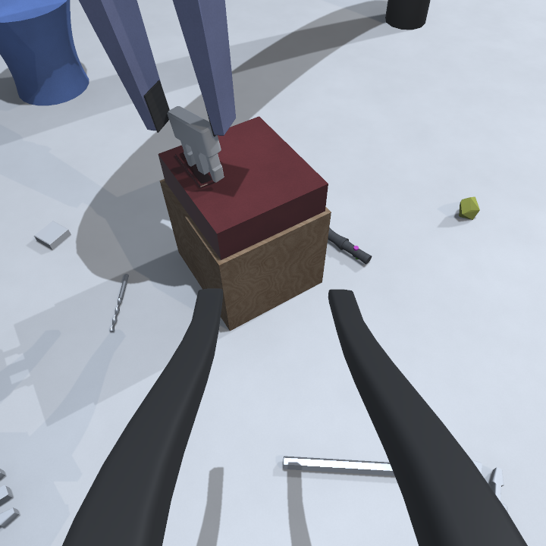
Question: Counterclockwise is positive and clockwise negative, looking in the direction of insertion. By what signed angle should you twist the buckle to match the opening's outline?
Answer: -10.5°

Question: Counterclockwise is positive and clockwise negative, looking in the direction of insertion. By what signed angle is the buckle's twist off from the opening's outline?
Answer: +10.5°

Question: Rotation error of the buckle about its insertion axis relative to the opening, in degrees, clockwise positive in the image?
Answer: -10.5

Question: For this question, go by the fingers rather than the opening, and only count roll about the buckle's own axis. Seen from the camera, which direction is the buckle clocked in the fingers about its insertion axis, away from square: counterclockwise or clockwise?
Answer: clockwise

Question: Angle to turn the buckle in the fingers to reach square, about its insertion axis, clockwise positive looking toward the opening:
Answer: -28.6°

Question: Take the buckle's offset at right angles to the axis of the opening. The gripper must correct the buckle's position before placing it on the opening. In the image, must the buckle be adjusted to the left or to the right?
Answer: To the left

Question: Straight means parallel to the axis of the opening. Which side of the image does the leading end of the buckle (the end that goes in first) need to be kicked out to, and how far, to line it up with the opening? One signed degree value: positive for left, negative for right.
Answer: 6.6°

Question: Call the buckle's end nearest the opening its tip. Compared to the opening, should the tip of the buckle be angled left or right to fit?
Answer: Left.

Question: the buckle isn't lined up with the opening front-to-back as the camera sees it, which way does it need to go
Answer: back, away from the camera

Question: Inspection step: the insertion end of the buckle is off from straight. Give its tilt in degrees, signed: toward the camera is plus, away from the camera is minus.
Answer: 5.8°

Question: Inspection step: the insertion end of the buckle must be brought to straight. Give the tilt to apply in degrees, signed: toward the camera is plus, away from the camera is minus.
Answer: -5.8°
